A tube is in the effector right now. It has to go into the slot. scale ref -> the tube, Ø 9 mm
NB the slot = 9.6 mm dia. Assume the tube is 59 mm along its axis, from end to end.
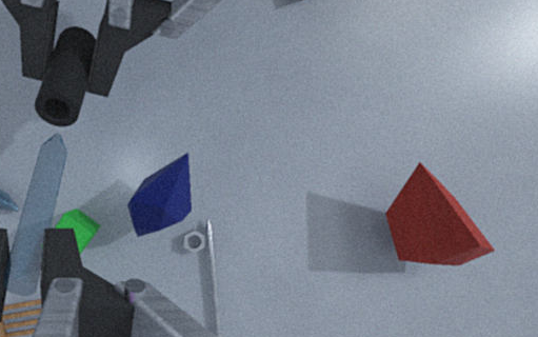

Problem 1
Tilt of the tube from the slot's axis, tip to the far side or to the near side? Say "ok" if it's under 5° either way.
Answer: far side
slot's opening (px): (56, 110)
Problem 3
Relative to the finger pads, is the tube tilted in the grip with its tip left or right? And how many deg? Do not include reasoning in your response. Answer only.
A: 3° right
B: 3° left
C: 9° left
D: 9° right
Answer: D
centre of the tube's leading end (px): (57, 135)
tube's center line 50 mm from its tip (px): (26, 257)
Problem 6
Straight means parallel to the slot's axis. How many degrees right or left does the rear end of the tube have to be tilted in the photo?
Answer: 2° left.
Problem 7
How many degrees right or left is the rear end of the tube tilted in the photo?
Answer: 2° right.
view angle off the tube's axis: 41°
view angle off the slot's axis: 48°
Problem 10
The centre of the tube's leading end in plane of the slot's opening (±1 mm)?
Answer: no
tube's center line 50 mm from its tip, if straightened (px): (15, 268)
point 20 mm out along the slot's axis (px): (41, 156)
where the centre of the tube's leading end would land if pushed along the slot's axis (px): (63, 116)
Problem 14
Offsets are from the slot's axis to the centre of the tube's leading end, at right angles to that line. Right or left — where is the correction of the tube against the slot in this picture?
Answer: Left
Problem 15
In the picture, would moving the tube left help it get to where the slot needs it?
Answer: Yes
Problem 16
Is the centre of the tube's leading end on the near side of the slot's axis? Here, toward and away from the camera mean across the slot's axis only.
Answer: no
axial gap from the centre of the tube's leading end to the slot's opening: 8.6 mm
